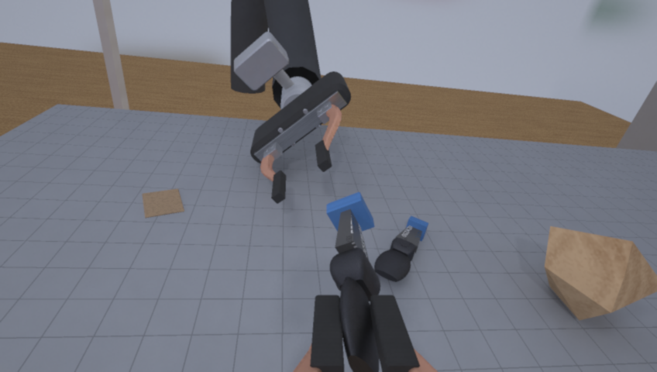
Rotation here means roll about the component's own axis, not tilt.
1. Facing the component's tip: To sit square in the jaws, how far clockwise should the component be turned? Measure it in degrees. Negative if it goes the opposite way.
-25
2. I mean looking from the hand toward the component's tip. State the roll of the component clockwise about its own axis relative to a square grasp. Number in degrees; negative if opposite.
-25
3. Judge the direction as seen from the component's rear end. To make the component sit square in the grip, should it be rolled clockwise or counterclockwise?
clockwise
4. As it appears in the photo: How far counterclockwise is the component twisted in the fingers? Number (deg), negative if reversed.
25
